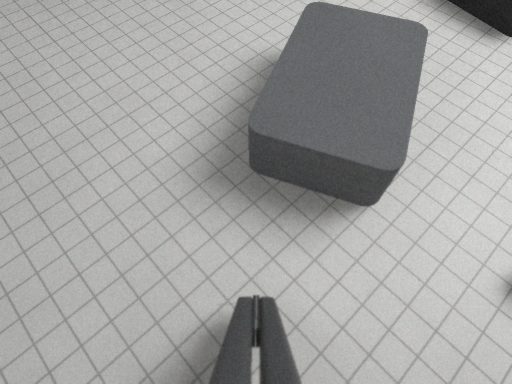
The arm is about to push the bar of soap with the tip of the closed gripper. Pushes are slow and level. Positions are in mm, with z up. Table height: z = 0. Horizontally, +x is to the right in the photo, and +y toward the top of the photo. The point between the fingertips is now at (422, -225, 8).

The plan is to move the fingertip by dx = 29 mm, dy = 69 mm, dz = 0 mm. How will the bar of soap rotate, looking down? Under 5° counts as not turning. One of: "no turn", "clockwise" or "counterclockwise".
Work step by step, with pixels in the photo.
The push goes from (256, 304) to (321, 141).
In the photo, it goes mostly up.
The center of mass is at (339, 94). Projected to the push's height, it's at (337, 103).
The push's line passes through the center of mass.
Pushing up, through the center of mass, slides it with almost no turn.
Answer: no turn
